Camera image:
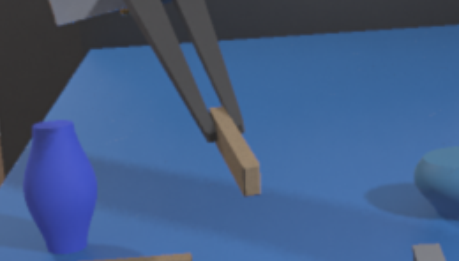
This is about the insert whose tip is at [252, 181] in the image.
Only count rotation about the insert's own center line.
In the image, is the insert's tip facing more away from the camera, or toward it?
toward
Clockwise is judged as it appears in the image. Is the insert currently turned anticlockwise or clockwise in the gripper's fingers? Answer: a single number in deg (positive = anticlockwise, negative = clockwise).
-10
